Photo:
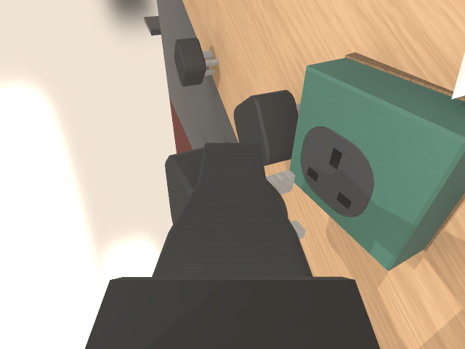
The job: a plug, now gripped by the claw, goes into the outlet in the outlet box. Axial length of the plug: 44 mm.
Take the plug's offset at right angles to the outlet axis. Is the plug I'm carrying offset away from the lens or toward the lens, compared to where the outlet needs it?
It's offset toward the lens.
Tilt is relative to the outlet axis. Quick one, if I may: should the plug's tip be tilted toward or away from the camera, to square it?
Toward
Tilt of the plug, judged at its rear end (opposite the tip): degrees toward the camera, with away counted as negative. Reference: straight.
2°
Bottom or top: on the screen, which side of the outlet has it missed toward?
bottom
